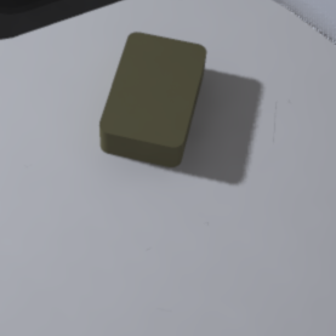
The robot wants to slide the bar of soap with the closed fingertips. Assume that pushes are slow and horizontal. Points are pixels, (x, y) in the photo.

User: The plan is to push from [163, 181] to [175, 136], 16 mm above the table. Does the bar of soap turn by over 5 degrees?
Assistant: Yes
